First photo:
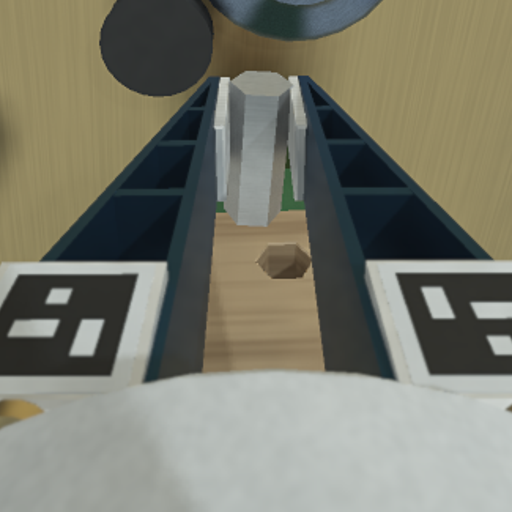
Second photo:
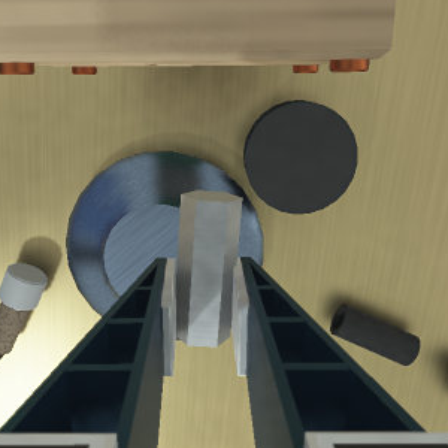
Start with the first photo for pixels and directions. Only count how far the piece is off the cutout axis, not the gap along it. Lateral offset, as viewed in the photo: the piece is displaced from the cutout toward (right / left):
Left
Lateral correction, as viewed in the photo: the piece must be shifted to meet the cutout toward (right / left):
Right
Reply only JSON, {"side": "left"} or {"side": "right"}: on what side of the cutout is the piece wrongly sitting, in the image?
{"side": "left"}
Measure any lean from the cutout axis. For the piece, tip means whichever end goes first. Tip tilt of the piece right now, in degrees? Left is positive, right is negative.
+3.9°
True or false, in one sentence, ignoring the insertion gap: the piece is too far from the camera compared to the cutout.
False, it is not too far from the camera.
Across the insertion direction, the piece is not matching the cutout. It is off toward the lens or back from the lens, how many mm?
Toward the lens, 14.9 mm.
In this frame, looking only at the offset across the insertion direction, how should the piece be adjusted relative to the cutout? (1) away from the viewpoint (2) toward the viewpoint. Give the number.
1
